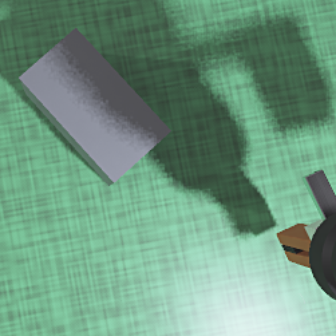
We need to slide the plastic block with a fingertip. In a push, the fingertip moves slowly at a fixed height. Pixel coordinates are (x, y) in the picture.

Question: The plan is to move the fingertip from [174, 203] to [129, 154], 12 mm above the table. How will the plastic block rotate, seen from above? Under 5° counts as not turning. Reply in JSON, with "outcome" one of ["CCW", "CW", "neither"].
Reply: {"outcome": "neither"}
